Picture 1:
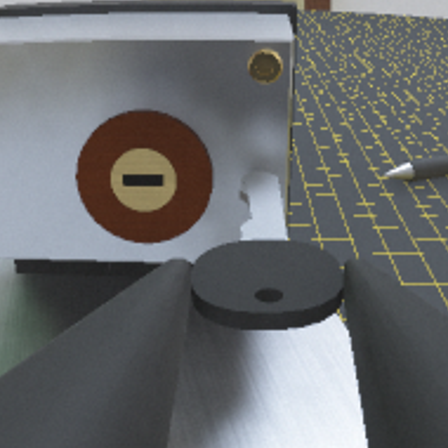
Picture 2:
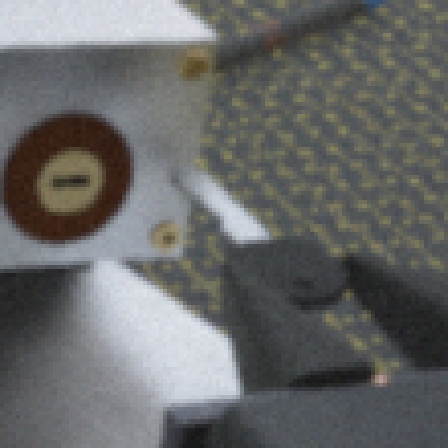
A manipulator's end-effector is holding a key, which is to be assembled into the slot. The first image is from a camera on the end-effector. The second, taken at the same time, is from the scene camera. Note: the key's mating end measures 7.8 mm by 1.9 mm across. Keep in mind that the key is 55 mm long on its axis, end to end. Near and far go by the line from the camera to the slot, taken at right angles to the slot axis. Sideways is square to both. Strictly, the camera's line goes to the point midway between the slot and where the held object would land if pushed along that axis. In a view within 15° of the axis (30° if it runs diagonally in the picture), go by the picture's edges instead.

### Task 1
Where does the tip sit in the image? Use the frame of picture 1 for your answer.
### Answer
[257, 175]
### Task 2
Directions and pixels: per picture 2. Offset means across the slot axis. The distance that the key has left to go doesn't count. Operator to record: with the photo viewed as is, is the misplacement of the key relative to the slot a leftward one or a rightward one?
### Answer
Rightward
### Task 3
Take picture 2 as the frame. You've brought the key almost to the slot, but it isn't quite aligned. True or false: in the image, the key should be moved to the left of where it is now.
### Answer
True
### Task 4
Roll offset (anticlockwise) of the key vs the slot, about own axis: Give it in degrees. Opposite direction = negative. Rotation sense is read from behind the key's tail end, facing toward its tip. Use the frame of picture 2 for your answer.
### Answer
2
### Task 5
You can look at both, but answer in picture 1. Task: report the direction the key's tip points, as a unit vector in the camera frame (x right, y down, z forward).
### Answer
[-0.04, -0.47, 0.88]
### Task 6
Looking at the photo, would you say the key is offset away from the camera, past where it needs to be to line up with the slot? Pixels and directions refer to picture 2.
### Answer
Yes
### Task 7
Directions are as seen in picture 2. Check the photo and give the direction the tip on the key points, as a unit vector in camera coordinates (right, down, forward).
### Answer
[-0.38, -0.39, 0.84]
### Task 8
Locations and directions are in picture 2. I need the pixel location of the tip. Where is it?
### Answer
[176, 169]
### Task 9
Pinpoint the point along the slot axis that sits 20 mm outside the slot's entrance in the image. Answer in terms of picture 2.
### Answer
[109, 226]
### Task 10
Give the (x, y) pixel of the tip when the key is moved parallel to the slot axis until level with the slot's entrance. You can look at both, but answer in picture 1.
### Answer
[257, 175]
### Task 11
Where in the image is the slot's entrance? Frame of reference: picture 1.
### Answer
[143, 180]
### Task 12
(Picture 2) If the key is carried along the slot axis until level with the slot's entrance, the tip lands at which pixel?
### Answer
[176, 169]
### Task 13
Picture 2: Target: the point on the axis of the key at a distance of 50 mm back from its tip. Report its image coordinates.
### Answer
[300, 288]
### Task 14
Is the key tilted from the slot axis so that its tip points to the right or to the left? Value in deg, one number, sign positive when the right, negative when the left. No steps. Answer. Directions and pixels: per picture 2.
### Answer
-1
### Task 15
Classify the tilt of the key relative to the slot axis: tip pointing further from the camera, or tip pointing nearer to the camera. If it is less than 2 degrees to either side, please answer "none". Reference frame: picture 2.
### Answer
nearer
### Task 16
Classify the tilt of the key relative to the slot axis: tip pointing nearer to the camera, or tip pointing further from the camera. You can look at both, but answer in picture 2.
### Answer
nearer
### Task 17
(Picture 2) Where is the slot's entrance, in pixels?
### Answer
[70, 182]
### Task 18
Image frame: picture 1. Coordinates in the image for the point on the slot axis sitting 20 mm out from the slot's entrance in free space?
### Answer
[125, 217]
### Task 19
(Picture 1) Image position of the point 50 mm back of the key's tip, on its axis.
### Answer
[268, 301]
